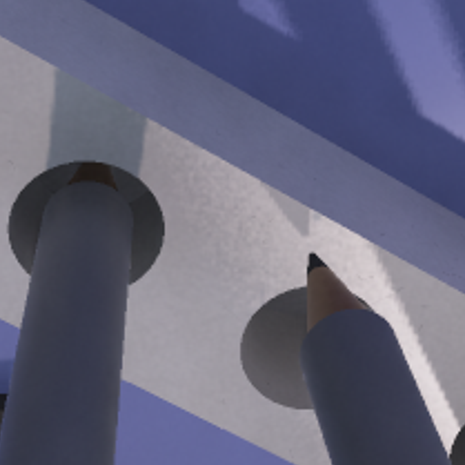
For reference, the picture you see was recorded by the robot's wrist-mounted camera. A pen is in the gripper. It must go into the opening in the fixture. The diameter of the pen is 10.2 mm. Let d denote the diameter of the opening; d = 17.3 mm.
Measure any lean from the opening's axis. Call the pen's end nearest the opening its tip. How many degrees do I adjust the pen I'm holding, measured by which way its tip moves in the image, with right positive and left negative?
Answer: 7°
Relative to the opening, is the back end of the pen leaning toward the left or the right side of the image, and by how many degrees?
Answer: Toward the right side, 7 degrees
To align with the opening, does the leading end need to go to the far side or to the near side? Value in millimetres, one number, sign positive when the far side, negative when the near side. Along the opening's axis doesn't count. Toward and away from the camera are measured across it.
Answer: 13.9
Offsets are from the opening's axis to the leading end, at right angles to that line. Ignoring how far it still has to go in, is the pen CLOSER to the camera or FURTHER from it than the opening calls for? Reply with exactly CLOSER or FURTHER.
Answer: CLOSER
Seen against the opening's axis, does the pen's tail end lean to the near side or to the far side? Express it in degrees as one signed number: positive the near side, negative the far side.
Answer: -2
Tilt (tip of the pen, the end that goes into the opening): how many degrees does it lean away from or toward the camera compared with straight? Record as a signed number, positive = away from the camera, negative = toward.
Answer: -2°
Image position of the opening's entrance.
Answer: (313, 348)
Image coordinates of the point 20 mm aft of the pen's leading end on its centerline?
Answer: (352, 362)
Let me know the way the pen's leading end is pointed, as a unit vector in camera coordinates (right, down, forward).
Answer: [-0.22, -0.37, 0.90]
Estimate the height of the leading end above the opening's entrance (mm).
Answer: 2.4 mm
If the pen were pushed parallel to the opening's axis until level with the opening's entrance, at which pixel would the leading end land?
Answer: (310, 245)
